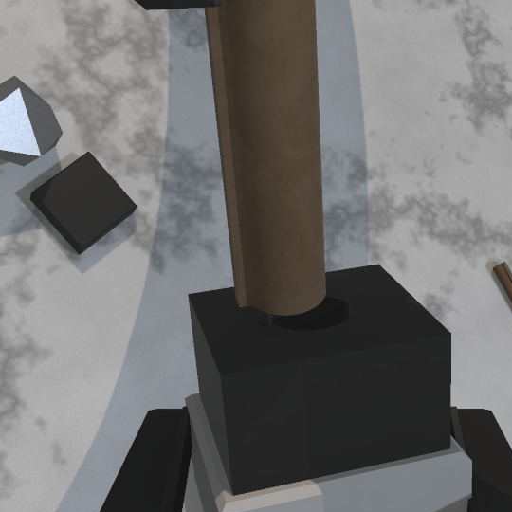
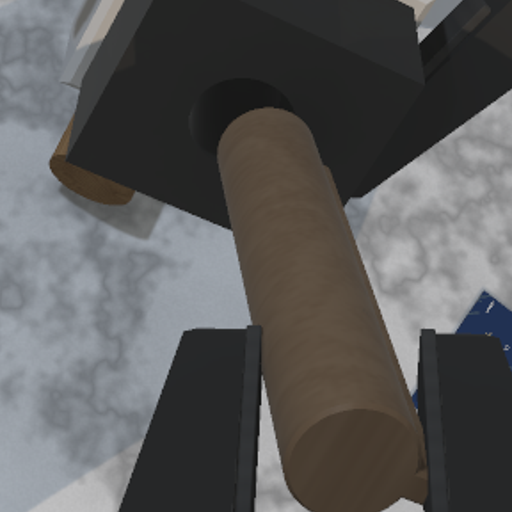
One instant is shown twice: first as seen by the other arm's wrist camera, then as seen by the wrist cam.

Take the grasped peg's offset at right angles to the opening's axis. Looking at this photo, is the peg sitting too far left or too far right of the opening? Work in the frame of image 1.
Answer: It's sitting too far left.

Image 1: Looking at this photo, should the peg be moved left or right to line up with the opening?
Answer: It should be moved right.

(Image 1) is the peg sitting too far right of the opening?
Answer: no

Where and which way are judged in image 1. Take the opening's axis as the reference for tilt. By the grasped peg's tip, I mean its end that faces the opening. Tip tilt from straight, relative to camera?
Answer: 11° away from the camera.

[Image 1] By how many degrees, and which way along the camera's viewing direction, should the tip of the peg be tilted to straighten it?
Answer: 11° toward the camera
